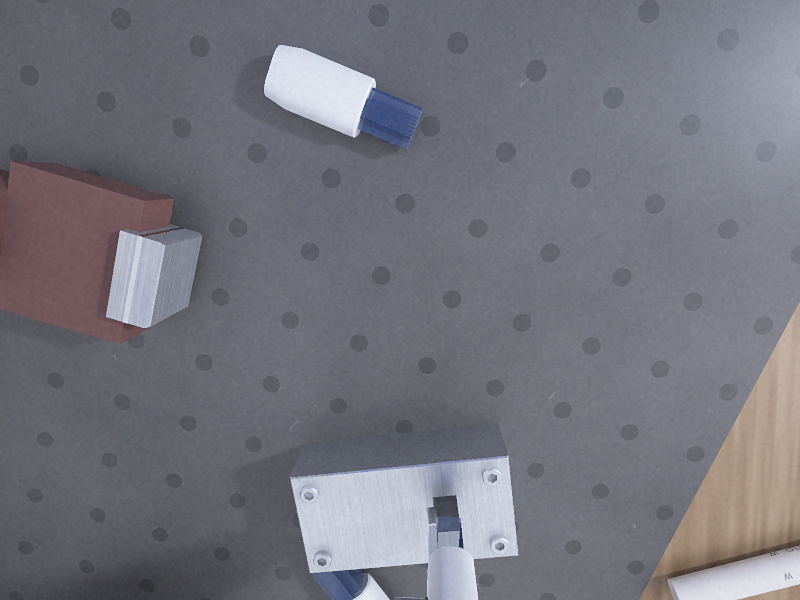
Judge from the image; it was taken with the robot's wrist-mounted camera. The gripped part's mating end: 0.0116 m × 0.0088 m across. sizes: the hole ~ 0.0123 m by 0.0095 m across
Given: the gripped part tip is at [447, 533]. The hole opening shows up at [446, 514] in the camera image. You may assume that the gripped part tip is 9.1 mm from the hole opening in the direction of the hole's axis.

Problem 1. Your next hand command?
Turn the gripped part 10° counterclockwise, as seen from its rear end. Then guide it straight in.
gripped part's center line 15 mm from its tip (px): [450, 572]
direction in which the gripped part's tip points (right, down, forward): [0.05, -0.23, 0.97]
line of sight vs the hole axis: 36°
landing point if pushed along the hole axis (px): [446, 513]
